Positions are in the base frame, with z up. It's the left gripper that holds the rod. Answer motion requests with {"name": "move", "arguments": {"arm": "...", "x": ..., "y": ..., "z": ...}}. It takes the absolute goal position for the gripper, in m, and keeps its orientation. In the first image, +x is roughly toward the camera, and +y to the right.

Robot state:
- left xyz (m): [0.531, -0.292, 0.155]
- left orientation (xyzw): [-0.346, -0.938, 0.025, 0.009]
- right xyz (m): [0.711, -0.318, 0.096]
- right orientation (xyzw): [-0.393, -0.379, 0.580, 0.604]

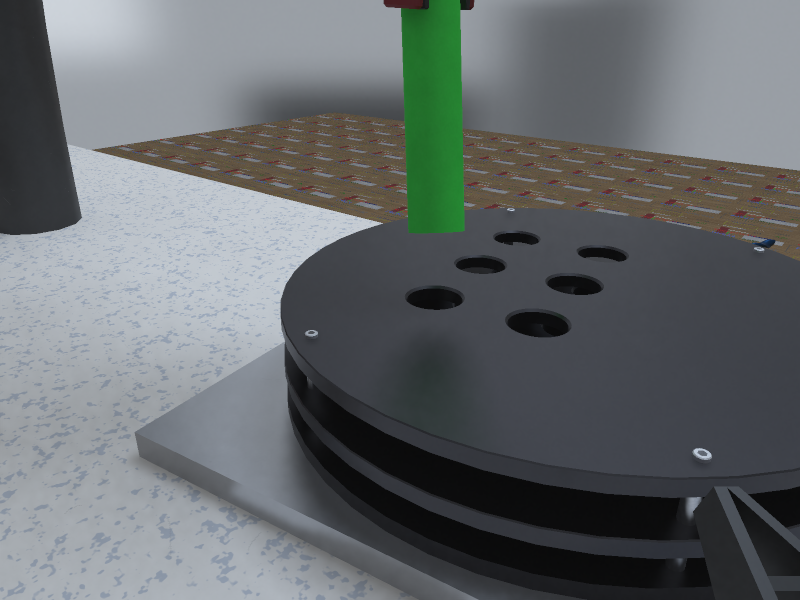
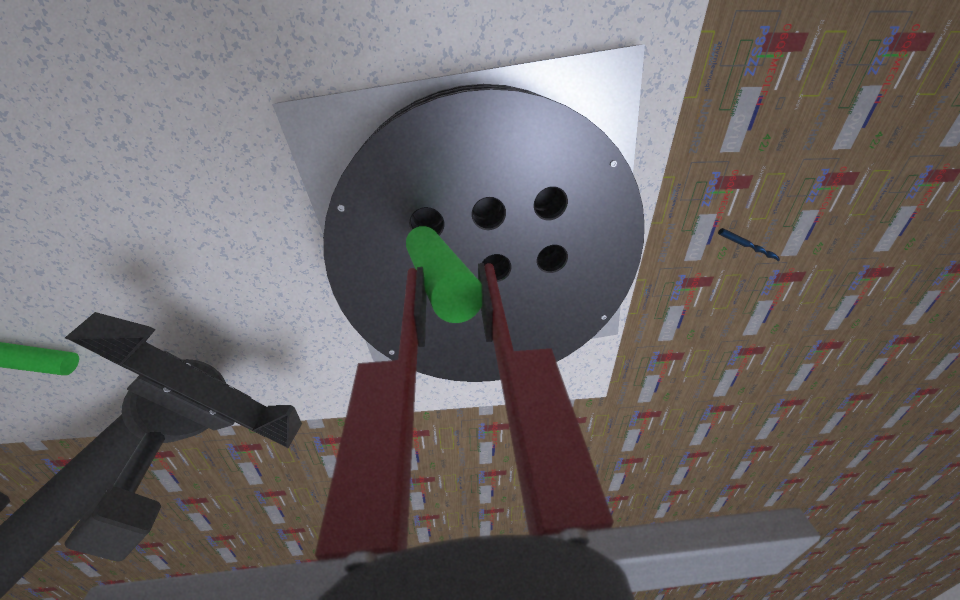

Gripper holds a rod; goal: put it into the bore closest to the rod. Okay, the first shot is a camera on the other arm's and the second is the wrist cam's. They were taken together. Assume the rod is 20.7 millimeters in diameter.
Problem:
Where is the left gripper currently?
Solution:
[0.531, -0.292, 0.155]

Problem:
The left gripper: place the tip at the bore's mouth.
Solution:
{"name": "move", "arguments": {"arm": "left", "x": 0.529, "y": -0.292, "z": 0.128}}
